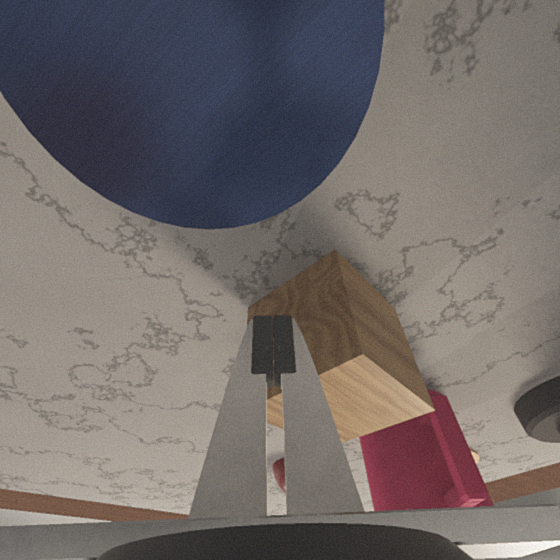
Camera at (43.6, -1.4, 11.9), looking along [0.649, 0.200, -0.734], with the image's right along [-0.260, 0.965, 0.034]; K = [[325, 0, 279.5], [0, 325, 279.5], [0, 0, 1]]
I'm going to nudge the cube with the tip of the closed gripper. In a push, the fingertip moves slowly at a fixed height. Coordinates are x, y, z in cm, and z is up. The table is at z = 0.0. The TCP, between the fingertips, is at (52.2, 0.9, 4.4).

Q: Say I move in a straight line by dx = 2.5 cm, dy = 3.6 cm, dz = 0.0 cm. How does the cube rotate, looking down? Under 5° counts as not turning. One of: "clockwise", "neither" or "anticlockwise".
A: clockwise
